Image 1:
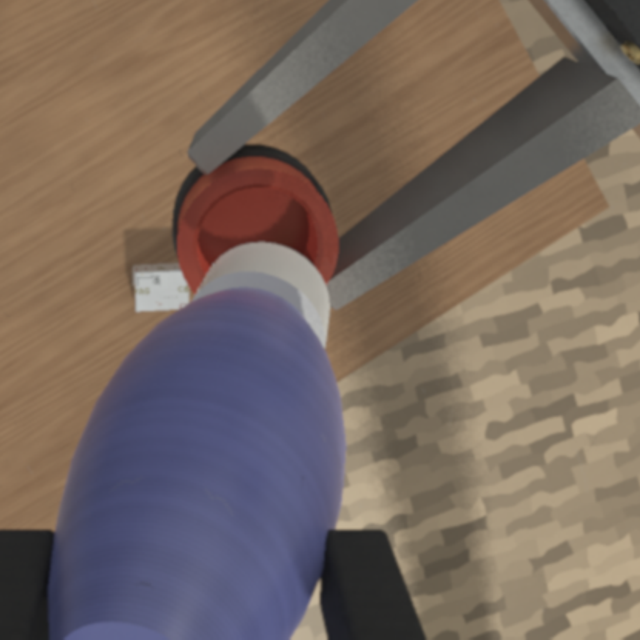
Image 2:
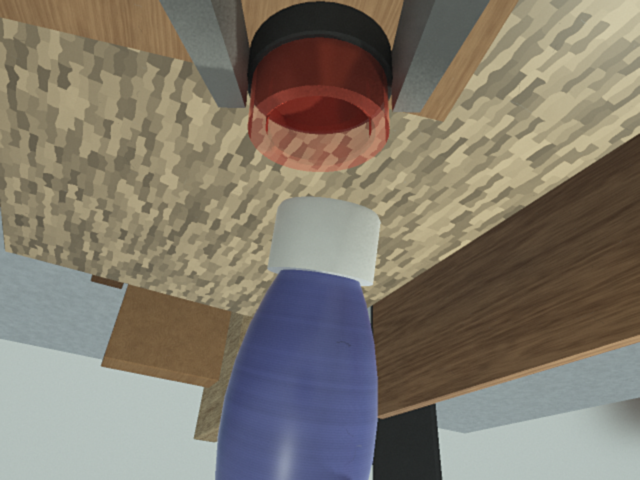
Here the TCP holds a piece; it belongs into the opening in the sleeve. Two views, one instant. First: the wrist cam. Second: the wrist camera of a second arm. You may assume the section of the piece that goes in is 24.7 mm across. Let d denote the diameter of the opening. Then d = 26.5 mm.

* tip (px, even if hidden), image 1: (265, 300)
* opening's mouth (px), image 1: (257, 247)
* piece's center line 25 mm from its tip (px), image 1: (244, 363)
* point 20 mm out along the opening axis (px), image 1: (267, 279)
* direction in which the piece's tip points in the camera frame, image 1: [0.23, -0.25, 0.94]
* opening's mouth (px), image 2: (318, 134)
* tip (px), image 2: (329, 212)
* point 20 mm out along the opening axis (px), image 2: (316, 206)
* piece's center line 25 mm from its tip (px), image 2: (313, 317)
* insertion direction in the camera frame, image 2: [0.03, -0.92, 0.40]
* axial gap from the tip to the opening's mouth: 20 mm
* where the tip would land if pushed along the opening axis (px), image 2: (330, 142)
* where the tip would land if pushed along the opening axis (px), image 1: (256, 267)
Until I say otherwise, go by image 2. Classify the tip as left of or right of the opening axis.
right
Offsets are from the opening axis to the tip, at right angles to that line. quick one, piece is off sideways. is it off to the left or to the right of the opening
to the right
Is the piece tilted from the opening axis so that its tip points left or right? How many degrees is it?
7° right
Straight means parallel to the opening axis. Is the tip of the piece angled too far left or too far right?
Too far right
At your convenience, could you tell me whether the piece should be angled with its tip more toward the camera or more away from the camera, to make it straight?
Away
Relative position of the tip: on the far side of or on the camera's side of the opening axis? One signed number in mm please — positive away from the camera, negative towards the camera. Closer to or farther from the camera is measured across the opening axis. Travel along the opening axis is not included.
3
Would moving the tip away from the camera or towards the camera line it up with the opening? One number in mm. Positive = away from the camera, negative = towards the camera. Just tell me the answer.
-3
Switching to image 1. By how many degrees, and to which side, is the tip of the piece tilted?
14° to the right
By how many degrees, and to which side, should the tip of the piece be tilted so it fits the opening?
14° to the left
